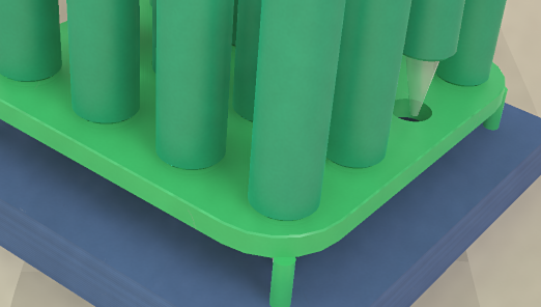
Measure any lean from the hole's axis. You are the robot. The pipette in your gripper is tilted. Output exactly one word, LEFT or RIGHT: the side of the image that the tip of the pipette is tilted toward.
RIGHT
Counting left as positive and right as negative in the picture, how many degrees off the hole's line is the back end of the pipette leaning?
2°
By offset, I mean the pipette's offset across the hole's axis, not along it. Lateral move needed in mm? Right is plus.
-1.1 mm
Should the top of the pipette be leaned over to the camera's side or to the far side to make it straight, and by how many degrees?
To the camera's side, 2 degrees.
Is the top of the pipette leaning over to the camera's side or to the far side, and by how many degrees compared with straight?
To the far side, 2 degrees.
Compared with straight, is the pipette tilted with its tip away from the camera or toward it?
It's tilted with its tip toward the camera.
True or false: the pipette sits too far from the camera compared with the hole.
False
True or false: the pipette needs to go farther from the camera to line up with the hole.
True
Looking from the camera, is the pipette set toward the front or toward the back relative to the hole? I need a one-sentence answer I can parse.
It is set toward the front.
